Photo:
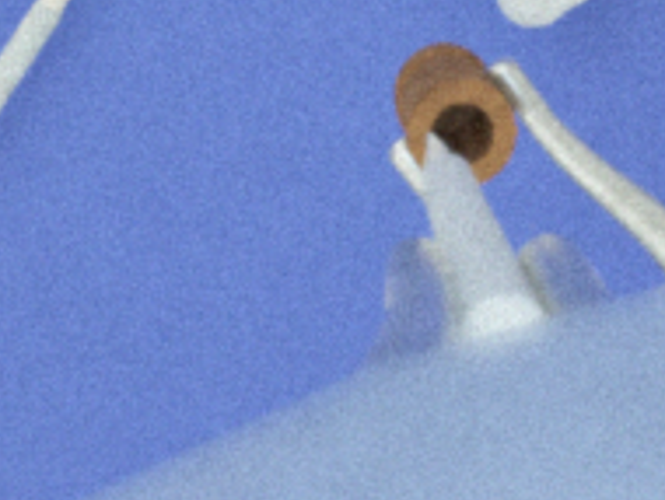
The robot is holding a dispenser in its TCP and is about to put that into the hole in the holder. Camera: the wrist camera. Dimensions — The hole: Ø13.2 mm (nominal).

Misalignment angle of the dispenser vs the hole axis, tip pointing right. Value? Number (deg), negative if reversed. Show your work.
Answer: Tip at (429, 135)
50 mm back along its center line: (452, 194)
If it were straight, that would be at (448, 197)
The difference has a component of 4.0 px right
At about 6.38 px/mm, that's 4.0 / 6.38 = 0.6 mm
Its back end leans asin(0.6 / 50) = 1° that way, so its tip points left
Answer: -1
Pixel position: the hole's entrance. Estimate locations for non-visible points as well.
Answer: (462, 134)
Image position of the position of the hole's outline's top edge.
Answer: (463, 102)
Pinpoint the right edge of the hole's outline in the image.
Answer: (494, 134)
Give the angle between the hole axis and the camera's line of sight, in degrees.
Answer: 12
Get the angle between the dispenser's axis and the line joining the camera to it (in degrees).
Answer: 11
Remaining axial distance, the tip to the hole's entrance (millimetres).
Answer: Hard to tell when looking along the axis: about 0 to 16 mm. A look from the side would settle it.
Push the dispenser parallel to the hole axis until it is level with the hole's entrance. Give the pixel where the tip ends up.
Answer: (429, 135)
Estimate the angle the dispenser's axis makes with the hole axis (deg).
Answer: 1
